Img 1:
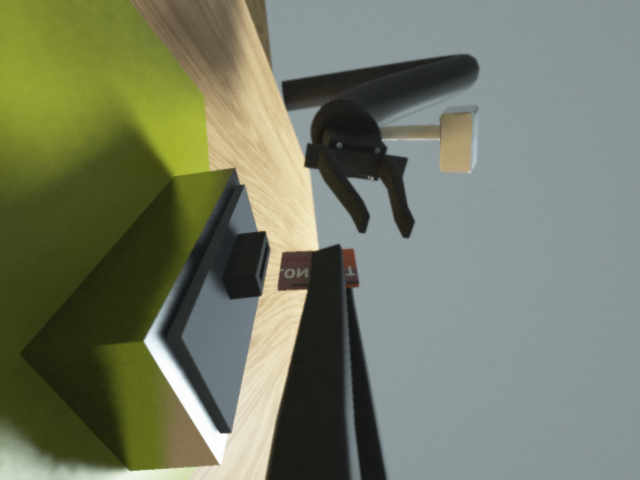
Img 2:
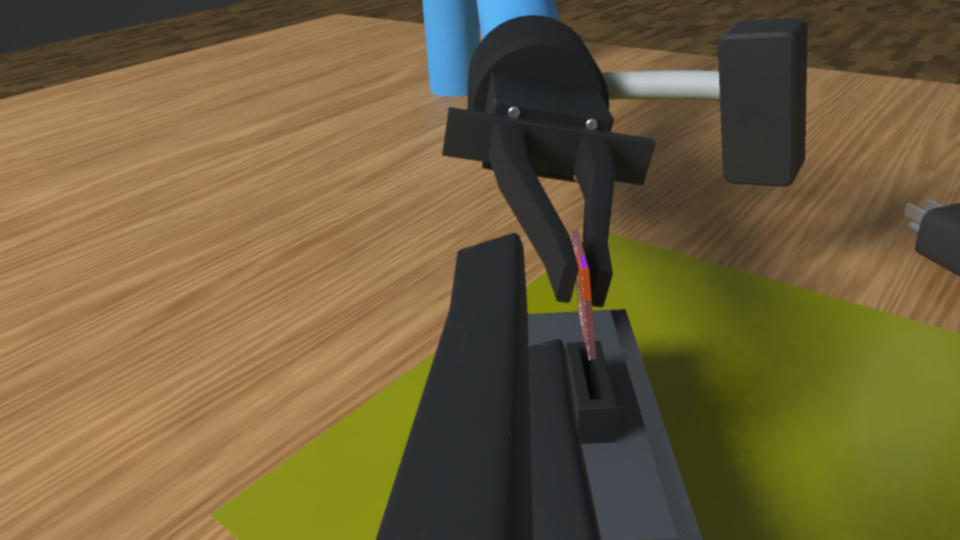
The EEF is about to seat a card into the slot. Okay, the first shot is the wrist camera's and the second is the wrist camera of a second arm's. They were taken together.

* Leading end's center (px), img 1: [280, 270]
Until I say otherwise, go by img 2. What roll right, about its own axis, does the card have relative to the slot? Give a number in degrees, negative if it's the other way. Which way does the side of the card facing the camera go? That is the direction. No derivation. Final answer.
0
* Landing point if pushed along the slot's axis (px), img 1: [261, 272]
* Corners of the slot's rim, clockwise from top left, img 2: [578, 348], [590, 347], [603, 399], [589, 399]
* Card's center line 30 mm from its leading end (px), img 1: [351, 266]
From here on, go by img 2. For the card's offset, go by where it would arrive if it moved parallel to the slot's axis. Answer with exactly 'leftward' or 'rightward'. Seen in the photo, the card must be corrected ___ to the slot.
rightward
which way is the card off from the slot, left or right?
left
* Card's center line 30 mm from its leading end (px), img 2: [580, 254]
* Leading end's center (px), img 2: [587, 336]
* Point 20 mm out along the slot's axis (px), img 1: [309, 255]
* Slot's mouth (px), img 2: [590, 372]
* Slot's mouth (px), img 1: [264, 261]
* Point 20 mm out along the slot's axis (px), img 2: [591, 318]
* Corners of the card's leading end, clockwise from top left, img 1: [282, 251], [282, 255], [277, 291], [277, 287]
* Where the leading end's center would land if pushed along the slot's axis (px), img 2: [586, 356]
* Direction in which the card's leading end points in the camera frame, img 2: [0.14, 0.86, 0.50]
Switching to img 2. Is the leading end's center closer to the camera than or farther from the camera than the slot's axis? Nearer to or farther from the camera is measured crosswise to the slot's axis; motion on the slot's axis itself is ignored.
Farther
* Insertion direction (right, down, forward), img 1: [-0.99, 0.12, 0.08]
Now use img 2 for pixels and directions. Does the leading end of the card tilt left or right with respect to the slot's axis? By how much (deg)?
Right, 5 degrees
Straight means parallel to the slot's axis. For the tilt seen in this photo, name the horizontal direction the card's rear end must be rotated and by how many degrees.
Right, 5°
